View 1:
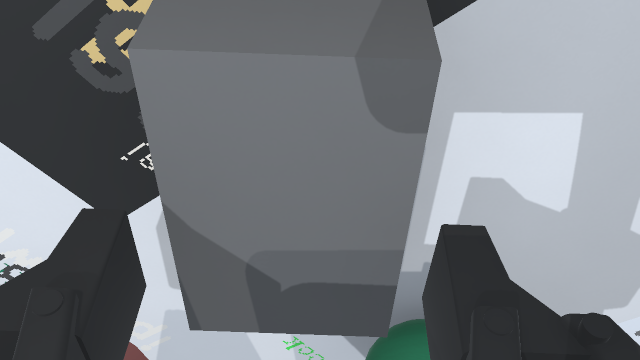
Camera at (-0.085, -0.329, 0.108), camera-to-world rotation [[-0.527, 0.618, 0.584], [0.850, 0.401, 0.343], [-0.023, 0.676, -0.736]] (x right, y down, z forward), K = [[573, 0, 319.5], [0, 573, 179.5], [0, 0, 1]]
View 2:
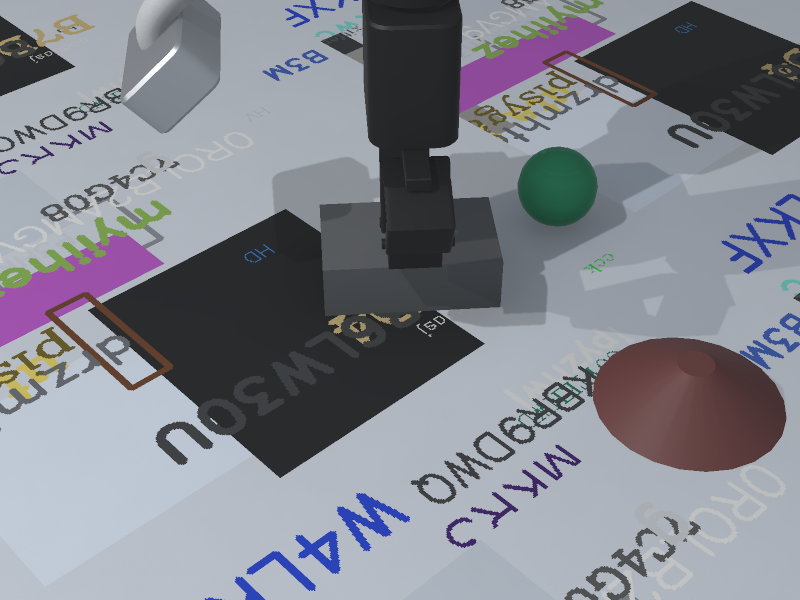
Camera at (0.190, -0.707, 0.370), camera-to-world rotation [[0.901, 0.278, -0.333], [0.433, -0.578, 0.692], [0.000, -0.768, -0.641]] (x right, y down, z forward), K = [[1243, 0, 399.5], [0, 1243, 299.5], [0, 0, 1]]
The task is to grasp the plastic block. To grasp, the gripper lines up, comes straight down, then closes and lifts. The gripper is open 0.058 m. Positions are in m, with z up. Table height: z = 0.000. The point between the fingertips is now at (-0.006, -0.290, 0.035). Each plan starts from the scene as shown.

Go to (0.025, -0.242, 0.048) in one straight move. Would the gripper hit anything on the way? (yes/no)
no

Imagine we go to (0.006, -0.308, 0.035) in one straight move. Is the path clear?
Yes

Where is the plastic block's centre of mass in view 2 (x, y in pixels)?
(408, 255)
